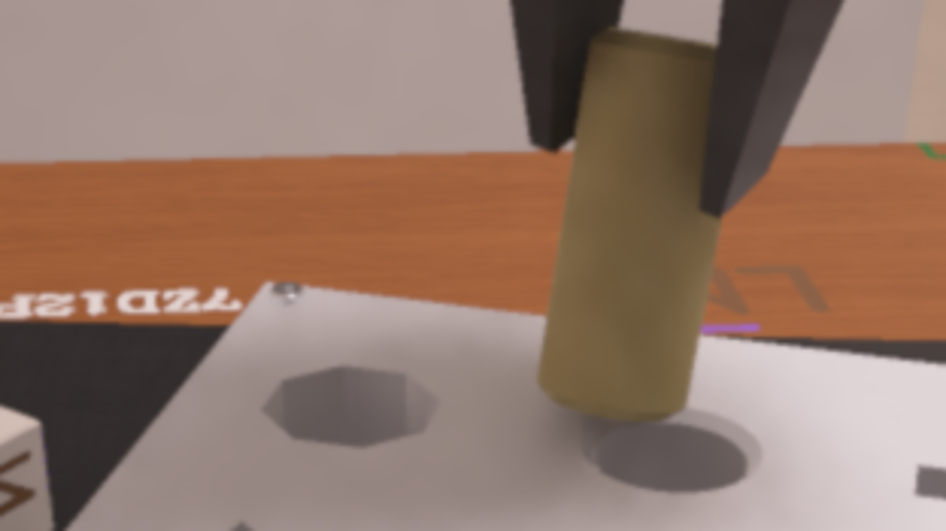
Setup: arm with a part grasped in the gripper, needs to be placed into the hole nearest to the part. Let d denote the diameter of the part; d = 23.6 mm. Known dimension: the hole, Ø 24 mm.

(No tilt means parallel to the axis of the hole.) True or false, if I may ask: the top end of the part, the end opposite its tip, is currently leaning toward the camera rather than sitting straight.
False

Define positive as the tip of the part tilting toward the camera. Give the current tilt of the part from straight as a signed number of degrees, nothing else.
15

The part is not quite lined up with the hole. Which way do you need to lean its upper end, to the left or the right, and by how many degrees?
To the left, 6°

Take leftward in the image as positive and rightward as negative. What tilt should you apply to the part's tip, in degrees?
-6°

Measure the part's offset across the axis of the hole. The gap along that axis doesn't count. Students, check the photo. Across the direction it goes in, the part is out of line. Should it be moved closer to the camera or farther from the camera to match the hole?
Closer

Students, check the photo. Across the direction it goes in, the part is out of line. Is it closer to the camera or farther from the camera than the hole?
Farther

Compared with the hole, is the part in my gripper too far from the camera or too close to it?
It's too far from the camera.

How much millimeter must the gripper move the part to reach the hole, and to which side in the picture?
10.0 mm to the right

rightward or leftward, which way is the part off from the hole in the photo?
leftward

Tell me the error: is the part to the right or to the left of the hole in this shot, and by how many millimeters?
To the left, 10.0 millimeters
